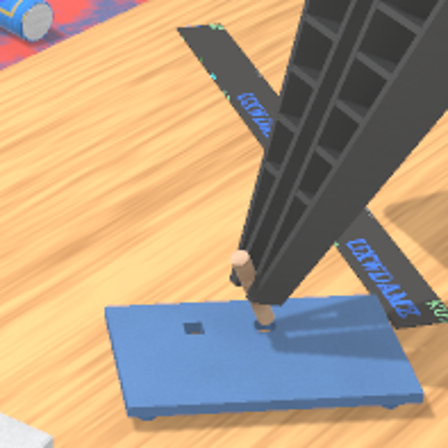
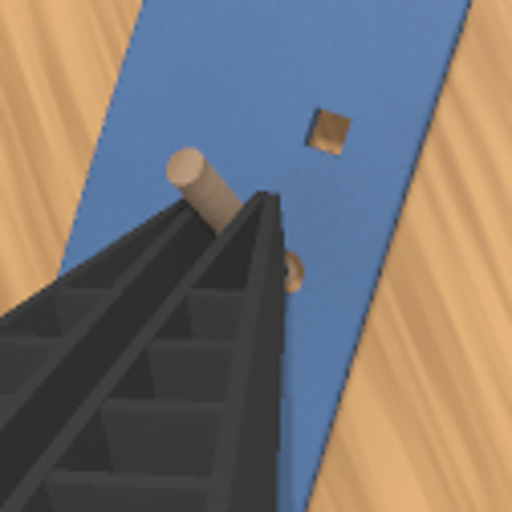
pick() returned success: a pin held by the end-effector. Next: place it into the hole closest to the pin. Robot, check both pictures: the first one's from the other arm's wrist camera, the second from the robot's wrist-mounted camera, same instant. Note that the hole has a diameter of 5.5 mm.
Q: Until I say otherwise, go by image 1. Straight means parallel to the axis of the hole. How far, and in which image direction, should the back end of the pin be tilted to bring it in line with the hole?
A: 17° to the right
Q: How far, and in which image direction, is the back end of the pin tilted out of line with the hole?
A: 17° to the left
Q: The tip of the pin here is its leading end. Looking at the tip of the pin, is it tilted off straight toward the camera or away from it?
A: Away
